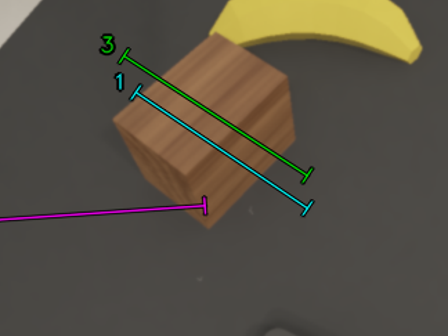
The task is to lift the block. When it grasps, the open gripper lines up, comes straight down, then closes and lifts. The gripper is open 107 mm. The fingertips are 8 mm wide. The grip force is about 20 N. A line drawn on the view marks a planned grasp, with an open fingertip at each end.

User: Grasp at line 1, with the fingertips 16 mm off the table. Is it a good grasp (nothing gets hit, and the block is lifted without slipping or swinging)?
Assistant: Yes
